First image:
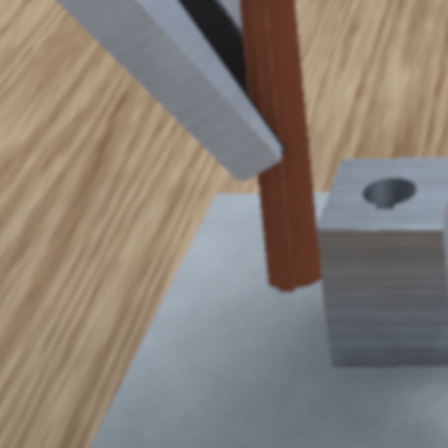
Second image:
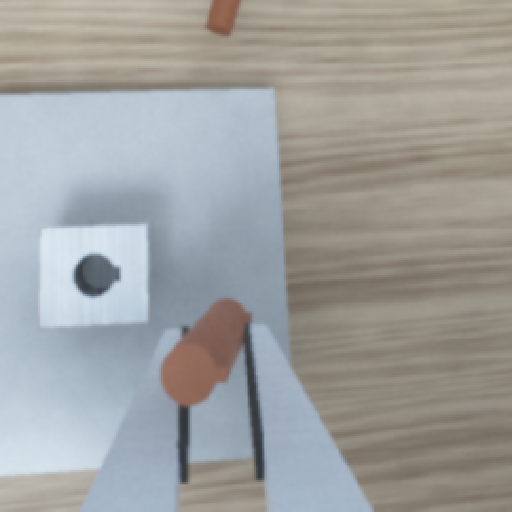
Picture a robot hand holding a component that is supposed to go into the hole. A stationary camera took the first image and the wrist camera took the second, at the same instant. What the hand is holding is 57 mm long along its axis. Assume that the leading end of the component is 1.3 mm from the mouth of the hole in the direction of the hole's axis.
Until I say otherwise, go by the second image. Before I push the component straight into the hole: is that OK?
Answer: Not yet. Swing the component's tail end 12° right and 2° up in the image, pivoting on its tip. Shift the component 32 mm left and 10 mm up in the image. Then slide it straight in.
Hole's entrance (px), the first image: (389, 191)
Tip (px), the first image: (295, 279)
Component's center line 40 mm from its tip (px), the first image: (272, 47)
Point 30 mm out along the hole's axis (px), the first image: (373, 44)
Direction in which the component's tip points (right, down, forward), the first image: [0.08, 0.99, 0.15]
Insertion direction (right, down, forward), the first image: [0.07, 0.93, 0.36]
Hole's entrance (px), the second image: (94, 275)
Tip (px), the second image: (227, 317)
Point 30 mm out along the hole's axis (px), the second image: (81, 284)
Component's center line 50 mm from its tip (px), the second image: (195, 364)
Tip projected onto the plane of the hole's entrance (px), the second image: (226, 317)
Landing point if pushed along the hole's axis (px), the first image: (296, 285)
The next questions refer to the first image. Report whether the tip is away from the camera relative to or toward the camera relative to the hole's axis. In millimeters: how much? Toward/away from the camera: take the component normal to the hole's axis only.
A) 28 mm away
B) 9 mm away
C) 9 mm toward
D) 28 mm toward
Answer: D
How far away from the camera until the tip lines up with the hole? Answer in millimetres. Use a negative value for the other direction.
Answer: 28
